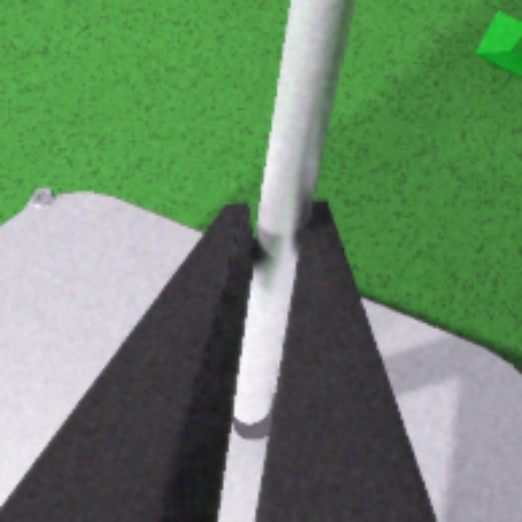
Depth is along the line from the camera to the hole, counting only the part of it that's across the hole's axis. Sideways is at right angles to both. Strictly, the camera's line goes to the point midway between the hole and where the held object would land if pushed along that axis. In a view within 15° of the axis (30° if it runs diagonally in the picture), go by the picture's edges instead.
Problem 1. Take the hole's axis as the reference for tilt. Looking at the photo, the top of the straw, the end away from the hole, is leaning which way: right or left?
right
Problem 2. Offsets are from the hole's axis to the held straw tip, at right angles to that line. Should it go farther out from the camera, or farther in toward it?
Farther out from the camera, 1.4 mm.
